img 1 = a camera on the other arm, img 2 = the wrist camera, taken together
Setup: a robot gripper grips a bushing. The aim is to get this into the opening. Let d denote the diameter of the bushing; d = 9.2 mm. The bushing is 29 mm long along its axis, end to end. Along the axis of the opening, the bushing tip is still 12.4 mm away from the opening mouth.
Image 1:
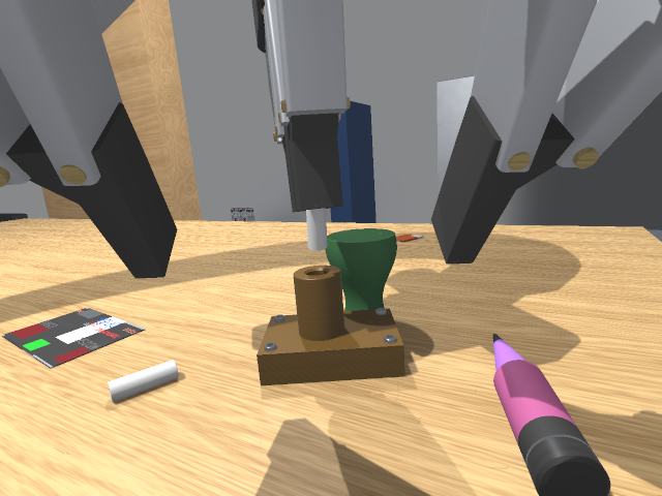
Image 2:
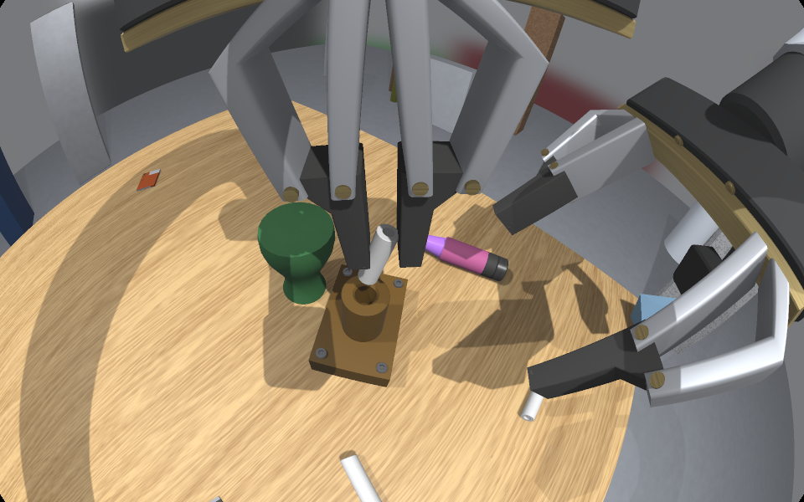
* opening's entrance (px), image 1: x=316, y=271
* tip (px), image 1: x=317, y=246
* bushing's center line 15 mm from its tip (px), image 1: x=316, y=217
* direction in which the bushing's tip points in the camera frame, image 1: [0.02, 0.91, 0.41]
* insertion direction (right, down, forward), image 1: [0.07, 0.97, 0.23]
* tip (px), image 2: x=367, y=276
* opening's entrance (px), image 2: x=365, y=293
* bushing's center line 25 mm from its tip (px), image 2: x=385, y=238
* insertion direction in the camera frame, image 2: [-0.16, 0.65, 0.74]
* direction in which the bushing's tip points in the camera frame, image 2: [-0.35, 0.63, 0.69]
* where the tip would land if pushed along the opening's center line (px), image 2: x=366, y=291
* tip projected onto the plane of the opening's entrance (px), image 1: x=319, y=271
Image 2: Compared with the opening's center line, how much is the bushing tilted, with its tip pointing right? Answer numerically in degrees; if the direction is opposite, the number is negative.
-11.1
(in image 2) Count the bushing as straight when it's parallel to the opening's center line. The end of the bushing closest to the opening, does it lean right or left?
It leans left.
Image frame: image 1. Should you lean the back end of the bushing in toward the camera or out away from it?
away
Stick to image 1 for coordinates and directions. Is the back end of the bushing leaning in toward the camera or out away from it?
toward
